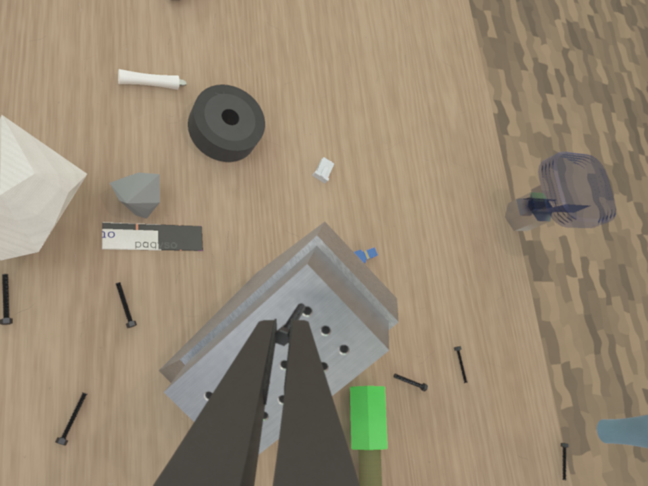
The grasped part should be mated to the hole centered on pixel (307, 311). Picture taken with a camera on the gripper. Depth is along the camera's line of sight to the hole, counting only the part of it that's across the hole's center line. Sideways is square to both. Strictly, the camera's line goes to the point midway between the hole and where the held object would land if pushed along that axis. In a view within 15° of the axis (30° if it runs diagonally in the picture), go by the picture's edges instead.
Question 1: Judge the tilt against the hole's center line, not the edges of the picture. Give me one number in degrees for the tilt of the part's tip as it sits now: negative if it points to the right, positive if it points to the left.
-4.0°
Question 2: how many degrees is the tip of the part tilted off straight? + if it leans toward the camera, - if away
+3.3°
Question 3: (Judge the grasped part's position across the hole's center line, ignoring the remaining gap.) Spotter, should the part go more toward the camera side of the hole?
No
